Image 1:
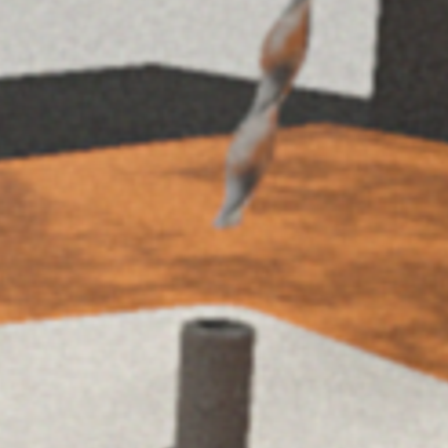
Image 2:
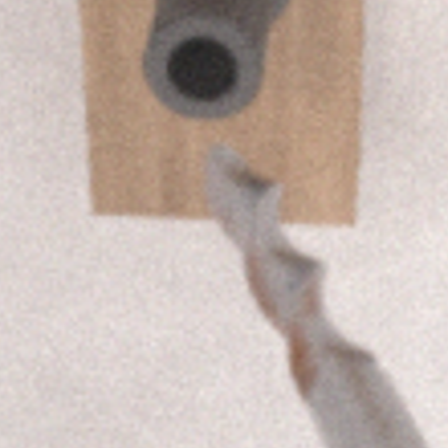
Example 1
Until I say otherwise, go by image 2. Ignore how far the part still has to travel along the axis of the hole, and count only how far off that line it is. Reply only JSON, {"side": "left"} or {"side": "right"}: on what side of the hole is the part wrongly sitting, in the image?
{"side": "right"}

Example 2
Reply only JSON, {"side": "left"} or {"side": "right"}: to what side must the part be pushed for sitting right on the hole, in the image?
{"side": "left"}

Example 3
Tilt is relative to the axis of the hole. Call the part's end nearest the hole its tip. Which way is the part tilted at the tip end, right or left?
Left

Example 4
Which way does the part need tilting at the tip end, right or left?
Right

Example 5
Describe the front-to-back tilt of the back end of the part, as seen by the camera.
Leaning toward the camera
